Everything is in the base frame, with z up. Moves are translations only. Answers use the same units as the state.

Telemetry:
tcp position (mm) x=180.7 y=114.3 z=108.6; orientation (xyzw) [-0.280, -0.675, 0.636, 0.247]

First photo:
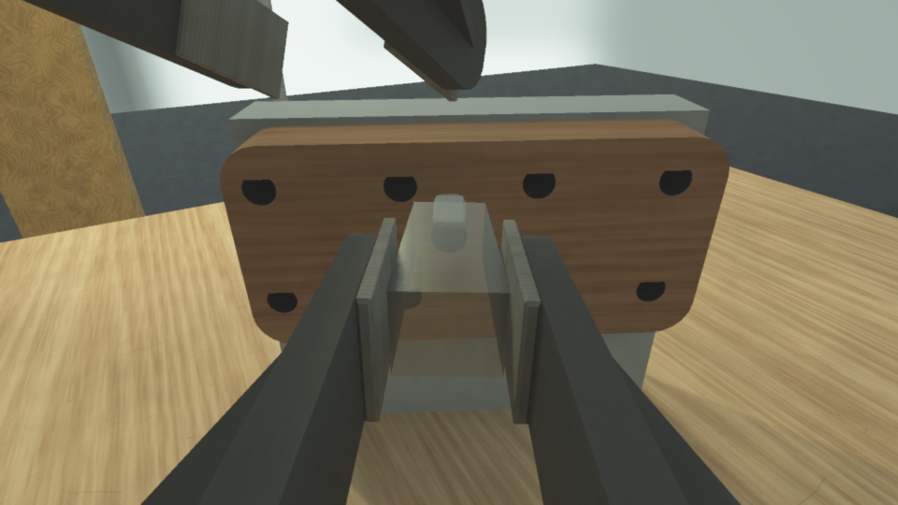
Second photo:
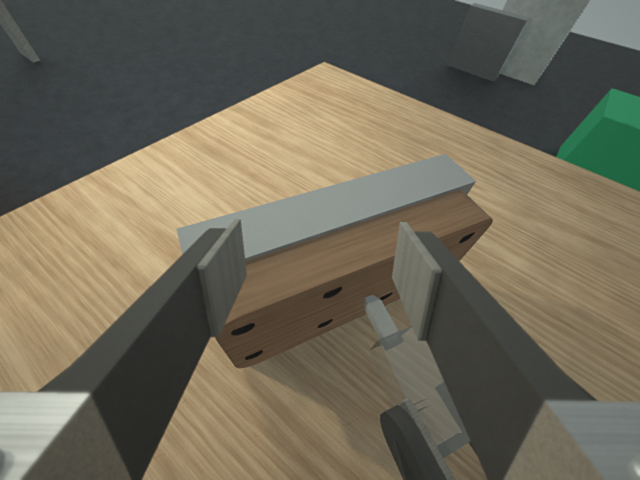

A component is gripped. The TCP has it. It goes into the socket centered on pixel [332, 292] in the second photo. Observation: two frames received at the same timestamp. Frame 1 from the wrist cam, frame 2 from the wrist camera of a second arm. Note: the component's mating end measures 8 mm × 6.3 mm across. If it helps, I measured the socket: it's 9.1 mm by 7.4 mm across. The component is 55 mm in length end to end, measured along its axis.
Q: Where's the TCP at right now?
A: x=180.7 y=114.3 z=108.6

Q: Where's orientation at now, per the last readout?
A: [-0.280, -0.675, 0.636, 0.247]
